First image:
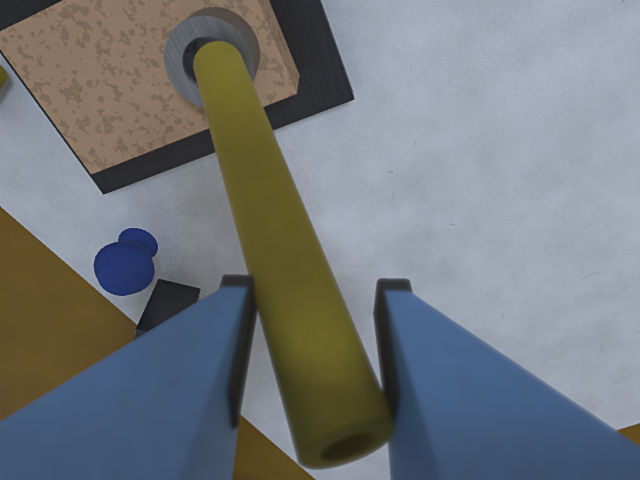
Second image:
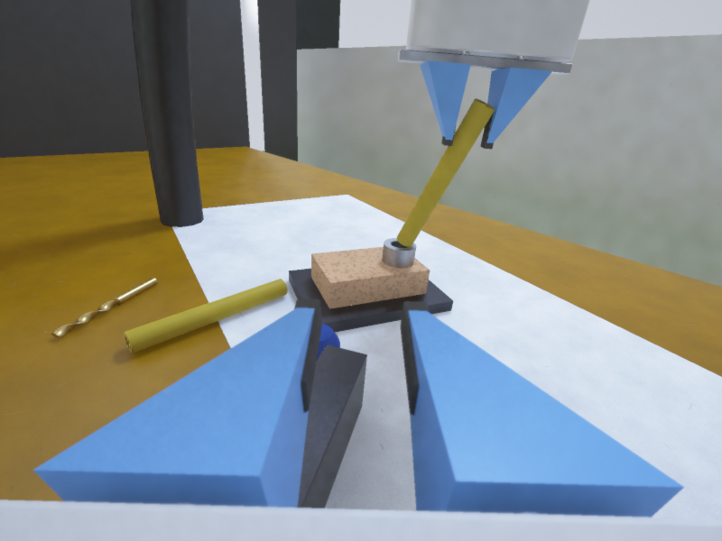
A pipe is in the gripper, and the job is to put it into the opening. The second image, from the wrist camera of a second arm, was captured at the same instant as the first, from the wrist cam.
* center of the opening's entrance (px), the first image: (209, 64)
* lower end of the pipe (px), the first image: (218, 65)
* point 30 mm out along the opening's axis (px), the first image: (186, 94)
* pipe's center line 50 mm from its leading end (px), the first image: (251, 161)
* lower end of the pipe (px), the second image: (404, 241)
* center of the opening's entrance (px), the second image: (400, 244)
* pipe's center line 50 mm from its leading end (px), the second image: (432, 192)
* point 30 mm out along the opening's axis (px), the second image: (404, 210)
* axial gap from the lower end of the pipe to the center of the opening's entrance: 3 mm
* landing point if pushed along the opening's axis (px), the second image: (404, 244)
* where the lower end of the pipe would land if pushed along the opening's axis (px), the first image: (220, 63)

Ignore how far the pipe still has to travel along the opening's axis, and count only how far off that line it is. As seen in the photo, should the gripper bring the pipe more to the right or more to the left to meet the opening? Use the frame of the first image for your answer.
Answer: It should bring it more to the left.

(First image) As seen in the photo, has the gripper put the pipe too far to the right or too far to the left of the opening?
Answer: It has put it too far to the right.

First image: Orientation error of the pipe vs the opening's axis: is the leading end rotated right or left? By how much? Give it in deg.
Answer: left, 18 degrees

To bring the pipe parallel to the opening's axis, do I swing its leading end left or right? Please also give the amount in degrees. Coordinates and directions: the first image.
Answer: right, 18 degrees

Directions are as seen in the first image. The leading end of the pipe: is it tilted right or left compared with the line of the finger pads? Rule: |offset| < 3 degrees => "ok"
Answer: left

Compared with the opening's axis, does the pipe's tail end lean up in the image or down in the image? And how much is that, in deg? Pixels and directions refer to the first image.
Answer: down, 12 degrees

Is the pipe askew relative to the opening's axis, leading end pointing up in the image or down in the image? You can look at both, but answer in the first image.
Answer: up
